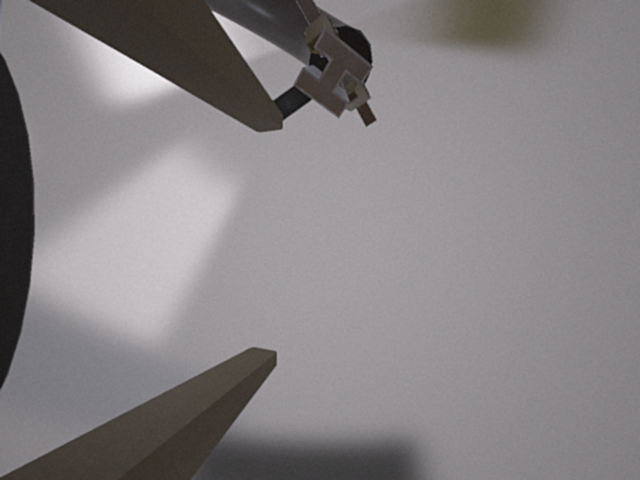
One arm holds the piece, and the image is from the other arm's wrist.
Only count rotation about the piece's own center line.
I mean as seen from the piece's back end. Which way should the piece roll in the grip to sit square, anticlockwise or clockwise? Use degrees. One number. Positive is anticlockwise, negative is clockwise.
22.6

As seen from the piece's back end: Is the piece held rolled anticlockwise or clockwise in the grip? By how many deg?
22.6° clockwise

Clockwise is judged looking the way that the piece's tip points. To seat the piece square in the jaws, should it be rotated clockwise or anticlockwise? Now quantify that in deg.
22.6° anticlockwise

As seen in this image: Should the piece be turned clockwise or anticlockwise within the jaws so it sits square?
Clockwise
